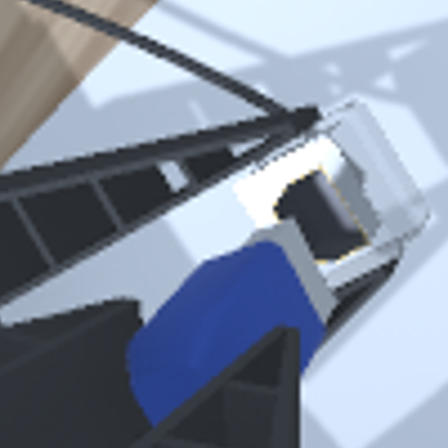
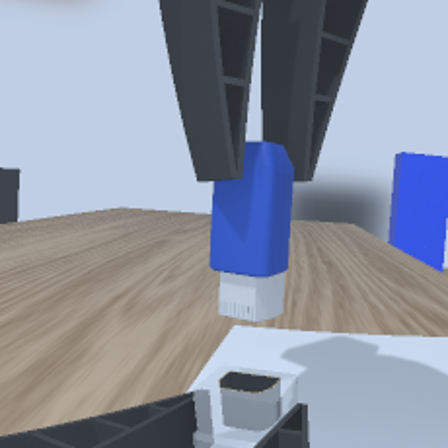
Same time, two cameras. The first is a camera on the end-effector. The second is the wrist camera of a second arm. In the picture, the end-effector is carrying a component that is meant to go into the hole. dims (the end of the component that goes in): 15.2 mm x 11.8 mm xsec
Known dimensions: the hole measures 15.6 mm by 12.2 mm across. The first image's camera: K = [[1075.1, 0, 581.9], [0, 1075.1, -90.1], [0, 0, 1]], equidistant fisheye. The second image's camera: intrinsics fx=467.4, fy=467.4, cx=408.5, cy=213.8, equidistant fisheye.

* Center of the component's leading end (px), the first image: (283, 270)
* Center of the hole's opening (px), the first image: (316, 220)
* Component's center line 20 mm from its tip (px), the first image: (243, 326)
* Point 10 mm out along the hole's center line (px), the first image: (300, 238)
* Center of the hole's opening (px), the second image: (246, 382)
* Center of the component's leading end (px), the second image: (248, 313)
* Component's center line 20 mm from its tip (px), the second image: (250, 238)
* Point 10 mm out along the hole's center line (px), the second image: (245, 348)
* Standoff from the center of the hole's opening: 20.1 mm
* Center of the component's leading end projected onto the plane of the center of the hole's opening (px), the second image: (251, 384)
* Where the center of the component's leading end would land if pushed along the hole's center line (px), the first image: (317, 230)
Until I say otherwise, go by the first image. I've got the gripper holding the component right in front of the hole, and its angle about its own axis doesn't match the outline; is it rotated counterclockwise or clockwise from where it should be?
It's rotated 7° clockwise from where it should be.
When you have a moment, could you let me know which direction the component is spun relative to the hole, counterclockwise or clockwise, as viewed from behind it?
Clockwise
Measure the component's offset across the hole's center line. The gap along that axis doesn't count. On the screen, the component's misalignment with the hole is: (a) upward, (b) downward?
(b) downward
